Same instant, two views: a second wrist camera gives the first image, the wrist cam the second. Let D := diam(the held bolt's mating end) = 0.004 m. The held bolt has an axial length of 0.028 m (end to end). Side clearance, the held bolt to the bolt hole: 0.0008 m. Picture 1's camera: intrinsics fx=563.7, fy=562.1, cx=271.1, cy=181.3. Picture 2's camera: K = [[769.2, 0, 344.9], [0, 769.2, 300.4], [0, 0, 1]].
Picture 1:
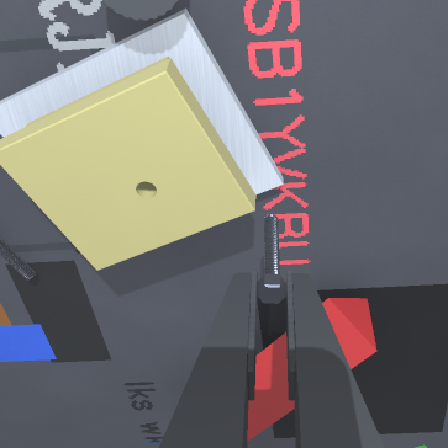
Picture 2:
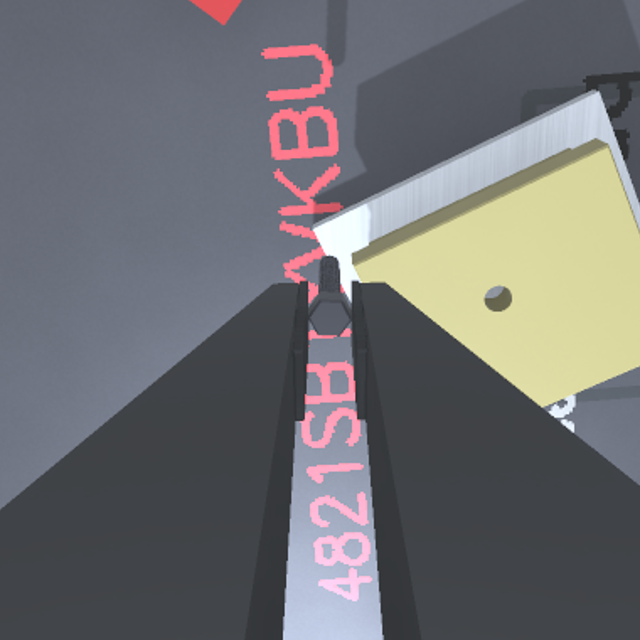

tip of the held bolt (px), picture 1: (271, 219)
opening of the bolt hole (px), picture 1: (146, 190)
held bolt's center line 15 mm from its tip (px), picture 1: (271, 257)
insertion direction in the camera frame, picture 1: [0.00, -0.58, 0.81]
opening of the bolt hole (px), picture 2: (498, 298)
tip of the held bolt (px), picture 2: (329, 264)
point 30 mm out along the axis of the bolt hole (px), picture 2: (536, 362)
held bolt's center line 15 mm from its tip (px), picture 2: (329, 291)
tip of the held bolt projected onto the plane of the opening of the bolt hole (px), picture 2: (329, 260)
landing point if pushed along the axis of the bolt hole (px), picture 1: (271, 214)
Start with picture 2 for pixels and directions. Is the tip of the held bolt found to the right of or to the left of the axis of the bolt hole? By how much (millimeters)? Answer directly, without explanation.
29.2 mm left
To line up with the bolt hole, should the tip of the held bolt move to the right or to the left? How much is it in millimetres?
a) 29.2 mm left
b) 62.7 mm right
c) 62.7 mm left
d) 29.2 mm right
d
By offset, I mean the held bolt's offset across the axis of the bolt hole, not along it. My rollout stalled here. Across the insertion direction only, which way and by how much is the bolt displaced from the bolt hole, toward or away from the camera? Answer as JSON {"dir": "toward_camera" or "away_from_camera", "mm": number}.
{"dir": "toward_camera", "mm": 18.7}
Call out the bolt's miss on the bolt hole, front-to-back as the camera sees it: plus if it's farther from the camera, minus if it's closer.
-18.7 mm
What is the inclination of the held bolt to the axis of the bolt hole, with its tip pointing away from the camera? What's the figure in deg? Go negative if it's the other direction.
0
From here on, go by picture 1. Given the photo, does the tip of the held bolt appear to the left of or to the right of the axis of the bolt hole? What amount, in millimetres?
34.6 mm right
